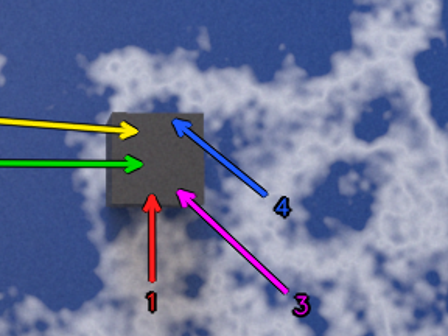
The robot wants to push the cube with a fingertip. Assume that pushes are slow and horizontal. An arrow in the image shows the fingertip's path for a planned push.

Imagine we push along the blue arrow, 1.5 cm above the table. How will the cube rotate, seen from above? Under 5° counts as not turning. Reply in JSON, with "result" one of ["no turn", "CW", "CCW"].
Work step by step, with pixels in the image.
The push goes from [264, 194] to [175, 121].
In the image, it goes mostly left.
The center of mass is at [152, 162].
The push's line passes above the center of mass.
Pushing left, above the center of mass, turns it counterclockwise.
Answer: {"result": "CCW"}
